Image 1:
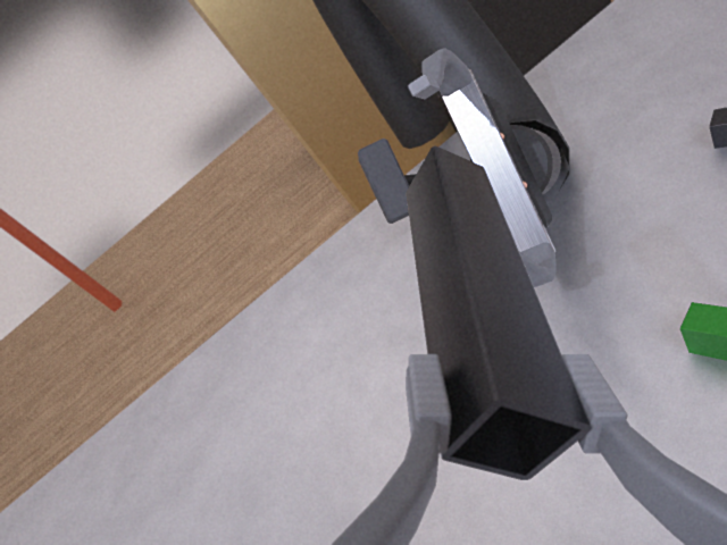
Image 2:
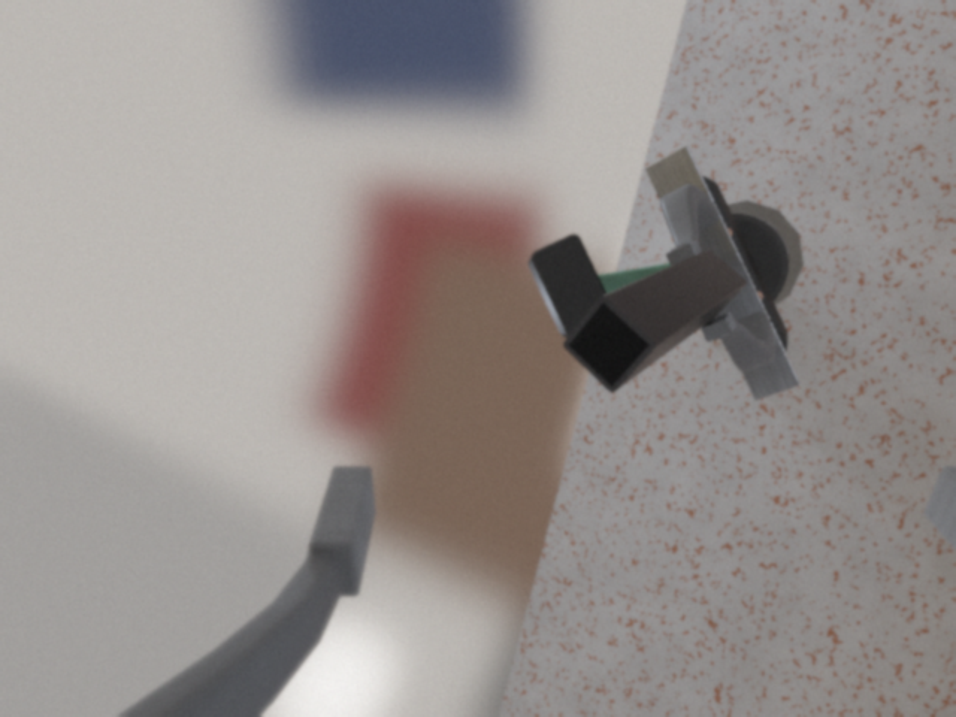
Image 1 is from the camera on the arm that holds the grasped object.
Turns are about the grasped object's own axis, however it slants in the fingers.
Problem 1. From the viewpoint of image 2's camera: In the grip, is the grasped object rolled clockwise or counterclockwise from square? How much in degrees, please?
counterclockwise, 24°
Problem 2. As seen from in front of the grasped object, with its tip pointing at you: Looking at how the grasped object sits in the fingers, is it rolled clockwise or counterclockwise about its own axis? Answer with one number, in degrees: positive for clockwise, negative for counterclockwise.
-24
